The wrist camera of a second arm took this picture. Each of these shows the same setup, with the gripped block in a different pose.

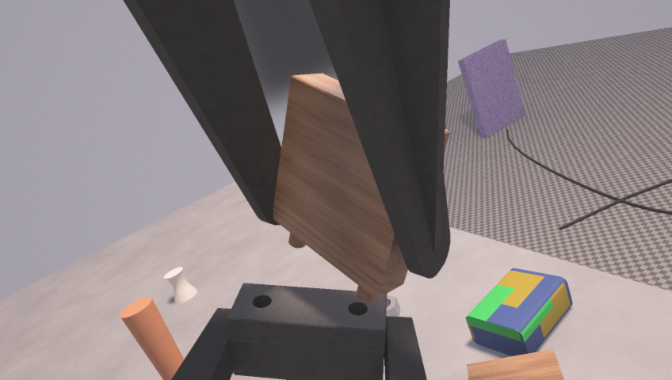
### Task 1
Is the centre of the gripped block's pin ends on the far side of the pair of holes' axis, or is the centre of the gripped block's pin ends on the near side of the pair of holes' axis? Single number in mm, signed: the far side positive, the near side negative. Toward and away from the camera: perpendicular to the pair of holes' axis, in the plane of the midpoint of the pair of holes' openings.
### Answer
1
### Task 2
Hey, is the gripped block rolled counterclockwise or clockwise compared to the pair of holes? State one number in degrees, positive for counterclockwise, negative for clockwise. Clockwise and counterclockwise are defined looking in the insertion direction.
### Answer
-39
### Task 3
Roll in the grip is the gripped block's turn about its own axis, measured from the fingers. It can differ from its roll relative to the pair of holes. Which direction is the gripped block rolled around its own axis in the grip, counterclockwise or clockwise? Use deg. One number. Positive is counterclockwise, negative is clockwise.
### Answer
-5
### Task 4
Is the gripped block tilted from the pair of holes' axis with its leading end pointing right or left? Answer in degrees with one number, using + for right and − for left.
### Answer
-10
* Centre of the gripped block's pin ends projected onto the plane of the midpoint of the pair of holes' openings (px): (329, 300)

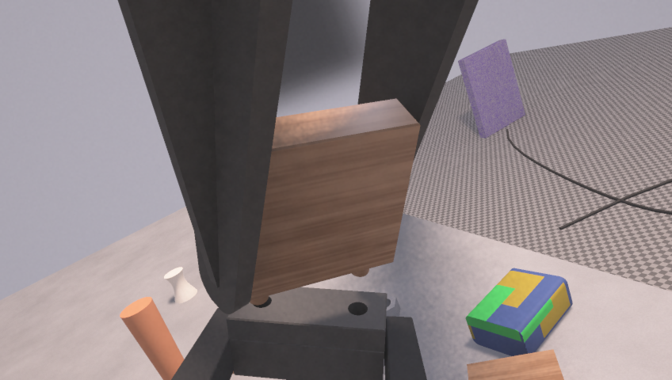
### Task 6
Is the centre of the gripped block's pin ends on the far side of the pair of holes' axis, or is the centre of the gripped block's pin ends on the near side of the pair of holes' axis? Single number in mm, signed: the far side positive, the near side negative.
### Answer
-7
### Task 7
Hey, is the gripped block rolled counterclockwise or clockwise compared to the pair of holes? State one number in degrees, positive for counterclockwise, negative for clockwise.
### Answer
28
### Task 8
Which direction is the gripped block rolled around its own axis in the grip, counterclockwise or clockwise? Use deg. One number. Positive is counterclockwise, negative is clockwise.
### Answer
-23
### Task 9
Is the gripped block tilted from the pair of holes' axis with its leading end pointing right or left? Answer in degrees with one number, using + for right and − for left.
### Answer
-2
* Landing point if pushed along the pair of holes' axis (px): (311, 321)

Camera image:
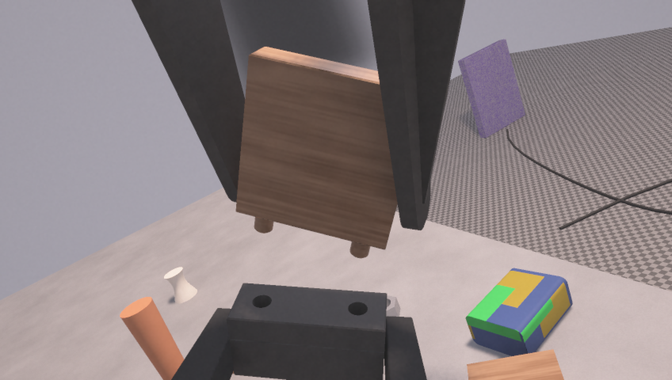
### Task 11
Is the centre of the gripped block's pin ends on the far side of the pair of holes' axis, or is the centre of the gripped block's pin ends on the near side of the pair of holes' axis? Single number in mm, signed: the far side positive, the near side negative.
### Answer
6
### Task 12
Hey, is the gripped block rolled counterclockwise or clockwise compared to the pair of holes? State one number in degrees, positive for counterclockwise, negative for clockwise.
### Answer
-5
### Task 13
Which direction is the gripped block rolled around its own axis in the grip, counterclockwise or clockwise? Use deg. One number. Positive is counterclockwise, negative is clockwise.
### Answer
12
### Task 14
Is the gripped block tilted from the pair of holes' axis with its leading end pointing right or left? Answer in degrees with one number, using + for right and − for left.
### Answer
-10
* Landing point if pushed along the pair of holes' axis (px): (312, 291)

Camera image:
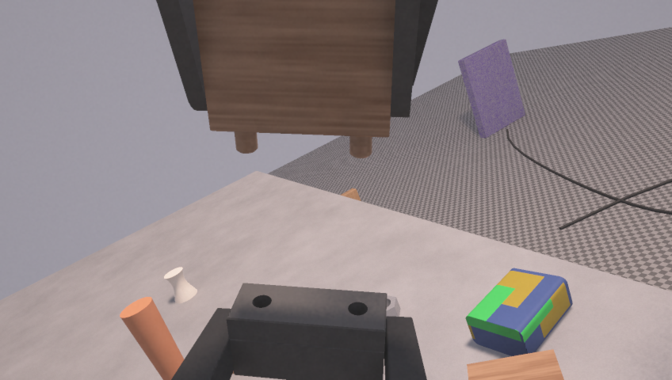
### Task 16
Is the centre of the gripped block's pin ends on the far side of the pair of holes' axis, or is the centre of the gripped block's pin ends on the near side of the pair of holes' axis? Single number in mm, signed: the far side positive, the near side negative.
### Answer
0
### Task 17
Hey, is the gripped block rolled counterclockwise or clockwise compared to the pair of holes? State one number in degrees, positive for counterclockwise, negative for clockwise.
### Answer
0
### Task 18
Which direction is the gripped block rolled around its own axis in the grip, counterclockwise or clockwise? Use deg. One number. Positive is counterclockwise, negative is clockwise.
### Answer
0
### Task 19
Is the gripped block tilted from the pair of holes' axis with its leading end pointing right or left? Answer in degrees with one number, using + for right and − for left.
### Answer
0
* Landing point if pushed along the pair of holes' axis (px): (309, 304)

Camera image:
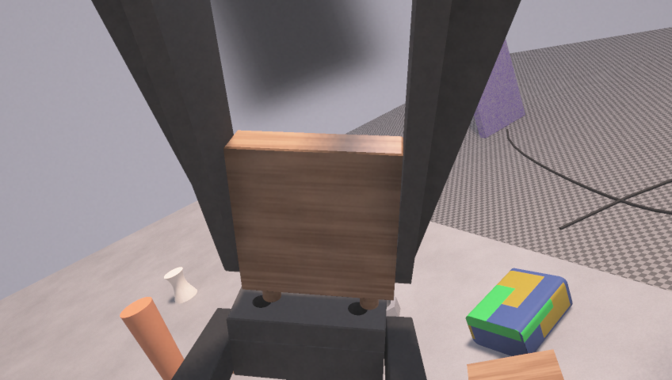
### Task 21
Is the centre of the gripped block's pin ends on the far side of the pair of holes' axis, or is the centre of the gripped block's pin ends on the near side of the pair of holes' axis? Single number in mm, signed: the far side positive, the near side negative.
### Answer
0
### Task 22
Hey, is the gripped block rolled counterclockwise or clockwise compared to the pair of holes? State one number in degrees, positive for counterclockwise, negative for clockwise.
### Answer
0
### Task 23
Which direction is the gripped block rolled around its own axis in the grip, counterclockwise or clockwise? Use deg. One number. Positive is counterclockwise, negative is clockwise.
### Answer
0
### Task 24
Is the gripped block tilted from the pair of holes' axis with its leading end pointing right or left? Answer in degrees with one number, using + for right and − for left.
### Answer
0
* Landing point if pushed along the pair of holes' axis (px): (320, 305)

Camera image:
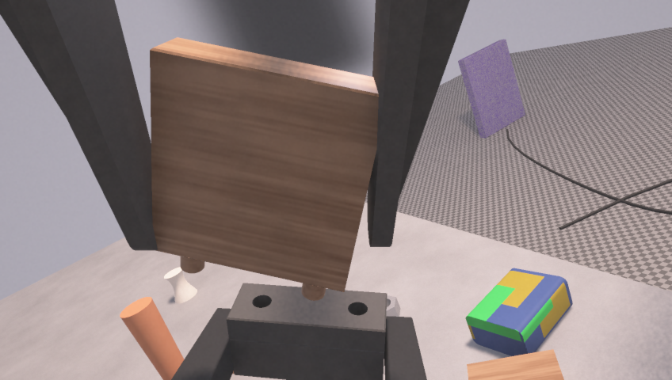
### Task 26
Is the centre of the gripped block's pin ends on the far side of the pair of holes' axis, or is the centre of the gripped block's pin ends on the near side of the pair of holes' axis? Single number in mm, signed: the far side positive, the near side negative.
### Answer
-21
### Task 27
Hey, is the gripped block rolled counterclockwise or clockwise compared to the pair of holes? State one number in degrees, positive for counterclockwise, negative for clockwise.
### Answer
-1
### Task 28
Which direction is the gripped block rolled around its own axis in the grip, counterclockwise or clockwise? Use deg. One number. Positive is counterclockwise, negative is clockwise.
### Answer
-9
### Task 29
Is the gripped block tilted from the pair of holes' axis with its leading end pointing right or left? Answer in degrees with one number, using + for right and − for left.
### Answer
-10
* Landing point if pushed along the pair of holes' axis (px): (260, 361)

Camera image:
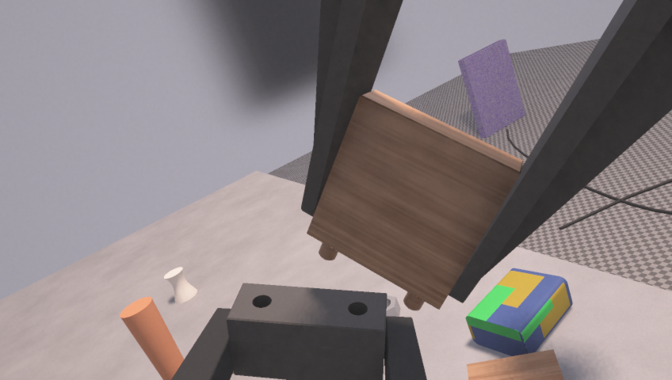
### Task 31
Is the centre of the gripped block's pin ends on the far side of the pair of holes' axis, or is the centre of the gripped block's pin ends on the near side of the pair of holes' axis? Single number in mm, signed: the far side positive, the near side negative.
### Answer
3
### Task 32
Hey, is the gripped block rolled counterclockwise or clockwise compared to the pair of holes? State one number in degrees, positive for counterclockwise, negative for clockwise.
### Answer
-18
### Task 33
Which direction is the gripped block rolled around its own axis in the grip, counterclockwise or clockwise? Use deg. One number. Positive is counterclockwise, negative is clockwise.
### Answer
1
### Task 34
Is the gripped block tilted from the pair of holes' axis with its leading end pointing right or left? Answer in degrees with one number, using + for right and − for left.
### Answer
-20
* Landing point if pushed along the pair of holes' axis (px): (367, 297)
